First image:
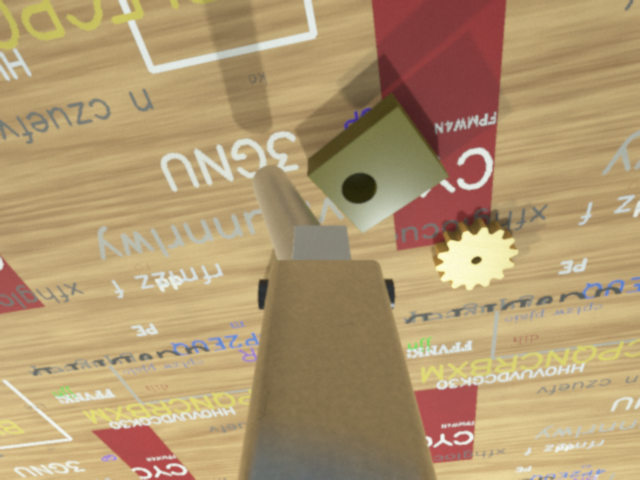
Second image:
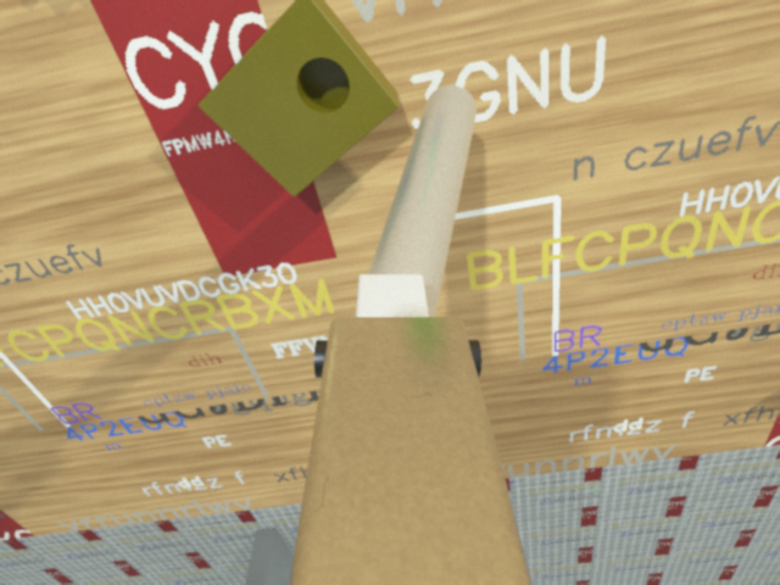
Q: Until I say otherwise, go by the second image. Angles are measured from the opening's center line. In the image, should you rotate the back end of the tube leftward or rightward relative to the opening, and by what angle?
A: Rightward, 13.8°
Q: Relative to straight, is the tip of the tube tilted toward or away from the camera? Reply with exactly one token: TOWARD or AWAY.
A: TOWARD
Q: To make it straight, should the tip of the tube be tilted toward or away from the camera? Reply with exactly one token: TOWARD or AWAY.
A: AWAY
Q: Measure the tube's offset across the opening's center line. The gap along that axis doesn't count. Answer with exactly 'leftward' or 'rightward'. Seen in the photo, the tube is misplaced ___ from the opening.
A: rightward
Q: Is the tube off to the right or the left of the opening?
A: It's off to the right.
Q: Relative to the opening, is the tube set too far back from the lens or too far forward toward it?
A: Too far back from the lens, 8.1 mm.
